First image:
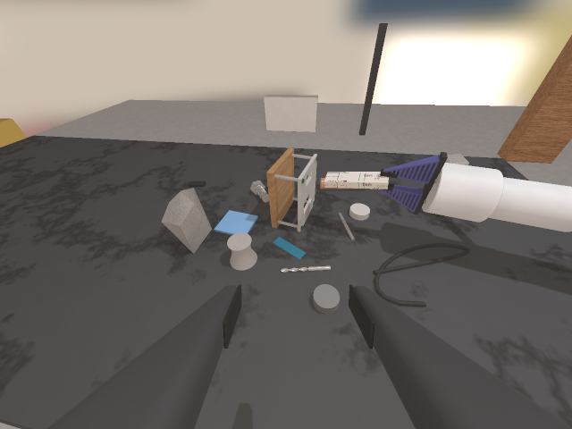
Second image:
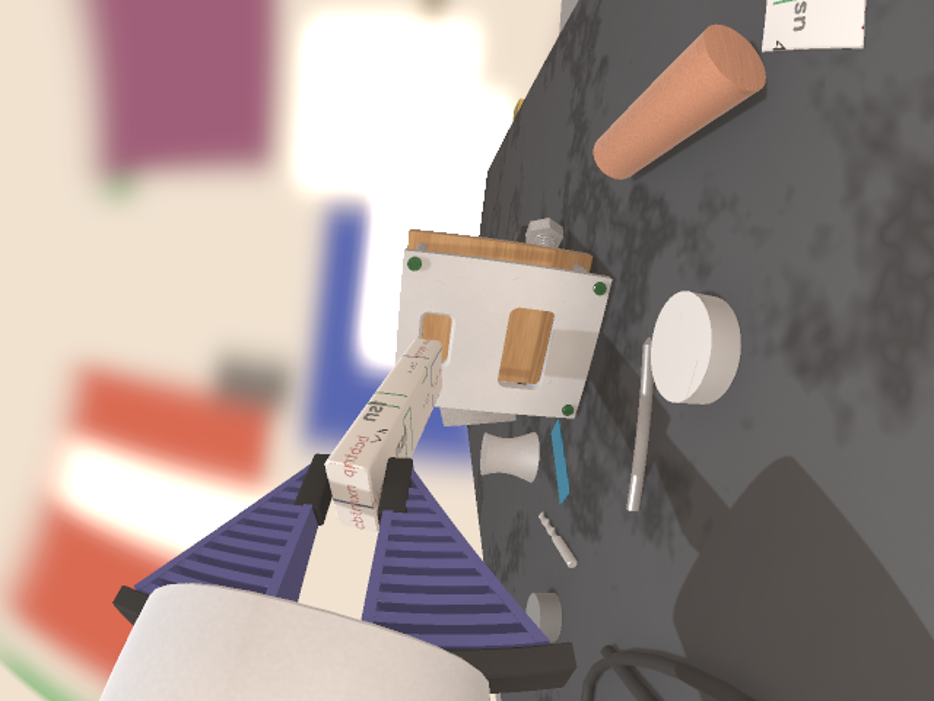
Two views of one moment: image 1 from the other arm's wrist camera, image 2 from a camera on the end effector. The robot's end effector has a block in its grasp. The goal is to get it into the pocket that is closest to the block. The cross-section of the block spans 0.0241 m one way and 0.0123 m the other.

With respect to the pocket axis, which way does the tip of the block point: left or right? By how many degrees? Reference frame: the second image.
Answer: right, 11°

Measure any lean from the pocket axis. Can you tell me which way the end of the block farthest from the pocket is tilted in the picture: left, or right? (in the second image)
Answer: Left

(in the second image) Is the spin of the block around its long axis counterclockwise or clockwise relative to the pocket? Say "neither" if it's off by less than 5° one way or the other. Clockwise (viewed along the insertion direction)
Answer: counterclockwise

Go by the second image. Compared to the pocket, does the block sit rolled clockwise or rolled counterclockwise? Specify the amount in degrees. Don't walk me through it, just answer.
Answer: counterclockwise, 7°

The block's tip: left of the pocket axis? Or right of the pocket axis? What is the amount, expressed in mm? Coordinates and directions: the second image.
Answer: left, 2.0 mm

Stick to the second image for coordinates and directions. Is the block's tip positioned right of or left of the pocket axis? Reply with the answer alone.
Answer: left
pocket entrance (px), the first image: [309, 177]
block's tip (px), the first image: [326, 179]
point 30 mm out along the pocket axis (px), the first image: [328, 181]
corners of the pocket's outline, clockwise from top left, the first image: [311, 169], [311, 177], [306, 186], [306, 177]
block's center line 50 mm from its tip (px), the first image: [362, 180]
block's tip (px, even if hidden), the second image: [427, 365]
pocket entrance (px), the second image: [435, 340]
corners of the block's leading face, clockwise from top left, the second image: [414, 339], [440, 341], [441, 390], [416, 387]
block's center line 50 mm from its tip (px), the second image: [390, 431]
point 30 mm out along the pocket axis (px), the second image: [432, 369]
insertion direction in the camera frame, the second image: [-0.02, -0.39, 0.92]
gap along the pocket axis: 26.1 mm
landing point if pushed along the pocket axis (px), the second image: [431, 340]
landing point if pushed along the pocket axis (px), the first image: [309, 176]

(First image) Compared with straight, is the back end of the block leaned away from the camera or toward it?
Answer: Toward the camera

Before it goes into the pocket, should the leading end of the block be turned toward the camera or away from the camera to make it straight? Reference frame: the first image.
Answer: toward
